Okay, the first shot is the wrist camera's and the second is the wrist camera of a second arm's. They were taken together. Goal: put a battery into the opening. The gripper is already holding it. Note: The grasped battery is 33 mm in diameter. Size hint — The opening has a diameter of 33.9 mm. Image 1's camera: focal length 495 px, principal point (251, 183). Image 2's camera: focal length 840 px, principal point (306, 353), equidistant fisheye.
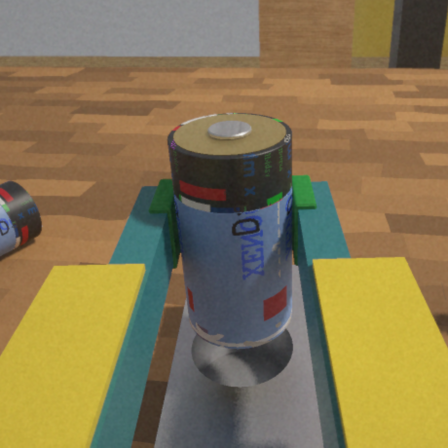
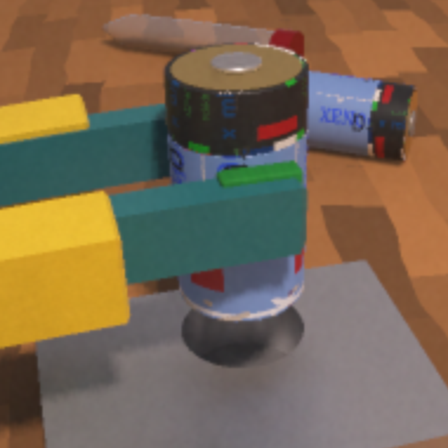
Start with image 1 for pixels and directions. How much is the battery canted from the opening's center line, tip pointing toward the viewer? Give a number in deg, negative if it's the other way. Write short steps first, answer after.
Tip at (240, 311)
50 mm back along its center line: (232, 169)
If it were straight, that would be at (233, 169)
The difference has a component of 0.1 px toward the viewer
At about 1.54 px/mm, that's 0.1 / 1.54 = 0.1 mm
Its top leans asin(0.1 / 50) = 0° that way
Final answer: 0
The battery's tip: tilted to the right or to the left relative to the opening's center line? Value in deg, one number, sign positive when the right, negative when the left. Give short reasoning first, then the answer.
Tip at (240, 311)
50 mm back along its center line: (232, 169)
If it were straight, that would be at (233, 169)
The difference has a component of 1.0 px to the left
At about 3.65 px/mm, that's 1.0 / 3.65 = 0.3 mm
Its top leans asin(0.3 / 50) = 0° that way
Final answer: 0
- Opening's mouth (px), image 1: (242, 345)
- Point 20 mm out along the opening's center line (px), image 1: (239, 298)
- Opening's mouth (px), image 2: (242, 327)
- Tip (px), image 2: (241, 284)
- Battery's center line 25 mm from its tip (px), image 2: (239, 201)
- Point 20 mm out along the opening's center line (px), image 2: (240, 267)
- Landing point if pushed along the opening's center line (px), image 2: (242, 327)
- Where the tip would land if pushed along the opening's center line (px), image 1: (242, 345)
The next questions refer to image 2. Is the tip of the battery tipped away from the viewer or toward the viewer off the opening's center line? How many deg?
0 degrees
